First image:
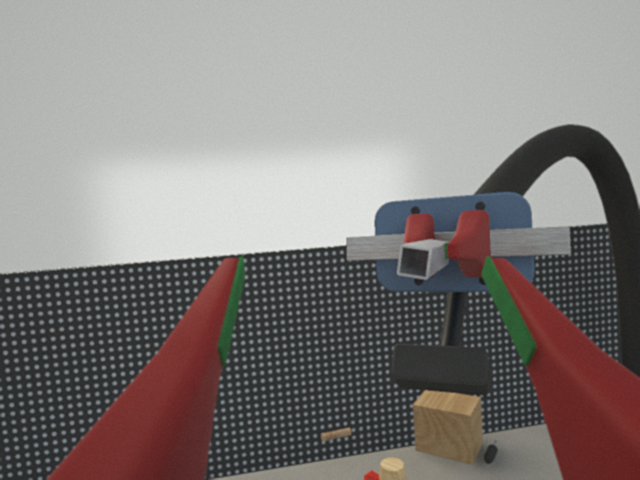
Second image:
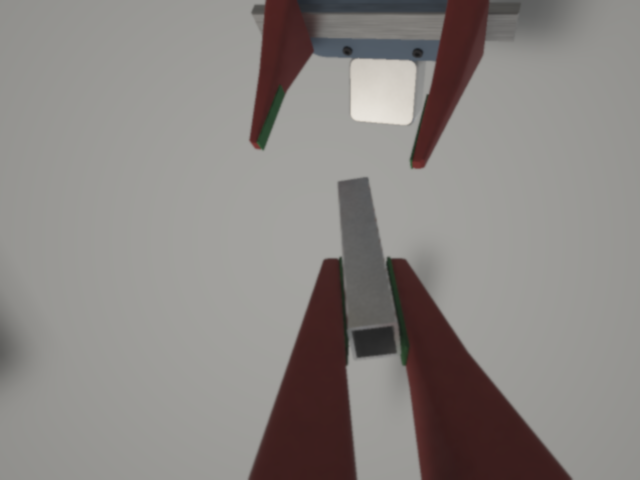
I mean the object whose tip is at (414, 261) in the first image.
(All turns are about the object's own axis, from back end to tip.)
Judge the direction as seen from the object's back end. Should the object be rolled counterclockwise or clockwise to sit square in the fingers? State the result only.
clockwise
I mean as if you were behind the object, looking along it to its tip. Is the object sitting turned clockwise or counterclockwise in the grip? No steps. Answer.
counterclockwise
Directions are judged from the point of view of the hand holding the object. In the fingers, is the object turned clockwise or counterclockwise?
counterclockwise
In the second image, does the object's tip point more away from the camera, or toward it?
away
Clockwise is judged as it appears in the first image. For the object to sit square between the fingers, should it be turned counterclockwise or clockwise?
counterclockwise
